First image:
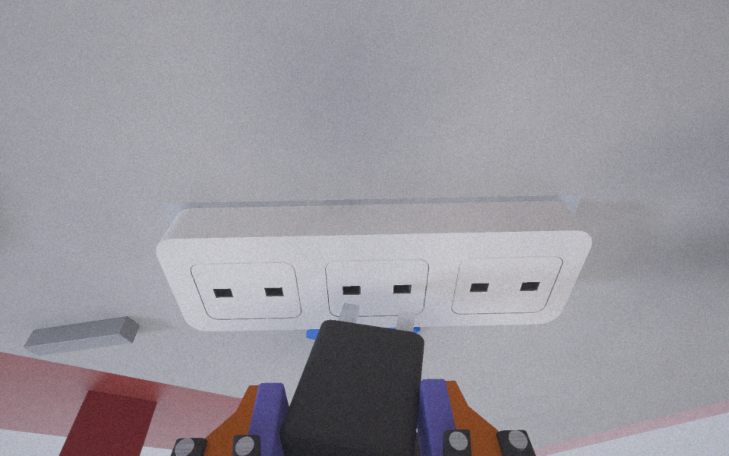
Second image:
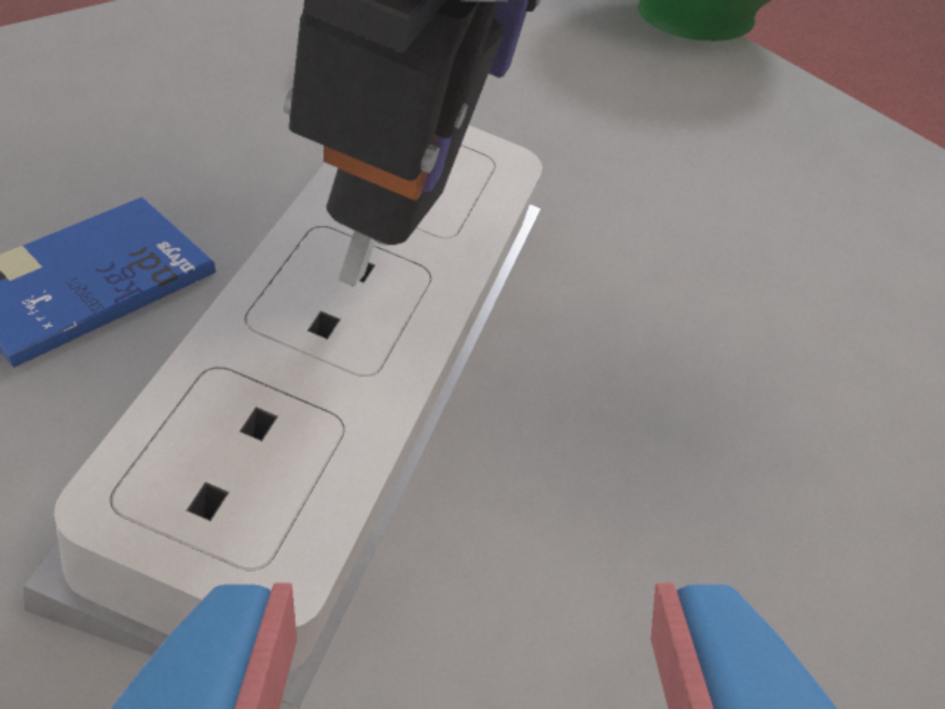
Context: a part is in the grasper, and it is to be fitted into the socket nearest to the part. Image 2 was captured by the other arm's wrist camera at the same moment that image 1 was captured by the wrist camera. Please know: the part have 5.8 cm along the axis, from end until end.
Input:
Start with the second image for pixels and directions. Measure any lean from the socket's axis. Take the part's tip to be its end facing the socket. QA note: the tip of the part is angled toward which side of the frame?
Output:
Left
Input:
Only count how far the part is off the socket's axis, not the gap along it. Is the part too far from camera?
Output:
No
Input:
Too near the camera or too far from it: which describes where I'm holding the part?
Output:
Too near the camera.
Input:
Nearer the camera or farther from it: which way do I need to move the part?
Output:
Farther from it.
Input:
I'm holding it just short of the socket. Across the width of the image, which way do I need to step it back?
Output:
To the left.
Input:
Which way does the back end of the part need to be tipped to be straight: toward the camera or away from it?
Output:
The back end needs to be tipped toward the camera.
